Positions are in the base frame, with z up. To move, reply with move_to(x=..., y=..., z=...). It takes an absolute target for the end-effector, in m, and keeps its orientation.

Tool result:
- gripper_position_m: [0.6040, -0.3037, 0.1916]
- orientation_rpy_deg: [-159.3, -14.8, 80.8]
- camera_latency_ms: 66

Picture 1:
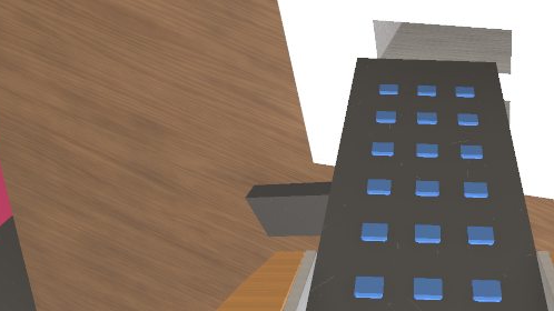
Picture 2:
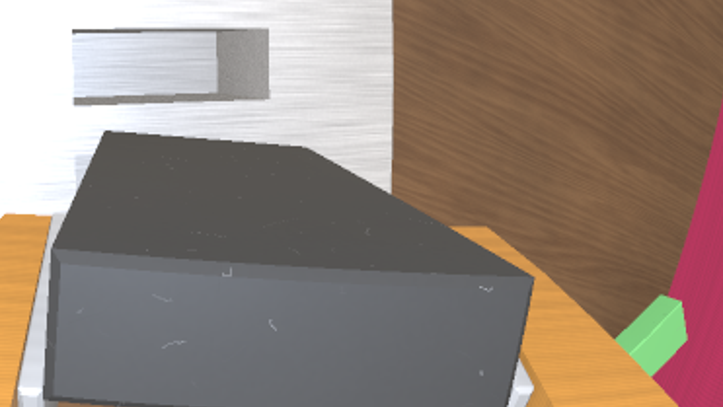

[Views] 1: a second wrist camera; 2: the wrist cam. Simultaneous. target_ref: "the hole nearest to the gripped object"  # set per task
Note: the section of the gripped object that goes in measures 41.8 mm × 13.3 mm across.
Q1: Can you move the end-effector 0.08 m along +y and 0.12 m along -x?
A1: move_to(x=0.4840, y=-0.2237, z=0.1916)

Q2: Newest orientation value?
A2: [-159.3, -14.8, 80.8]

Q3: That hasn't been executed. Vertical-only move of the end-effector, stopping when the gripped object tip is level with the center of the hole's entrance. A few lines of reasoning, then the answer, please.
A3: Now at [0.6040, -0.3037, 0.1916]
Move by [0.0000, 0.0000, -0.0102]
x: 0.6040 + 0.0000 = 0.6040
y: -0.3037 + 0.0000 = -0.3037
z: 0.1916 - 0.0102 = 0.1814
=> move_to(x=0.6040, y=-0.3037, z=0.1814)
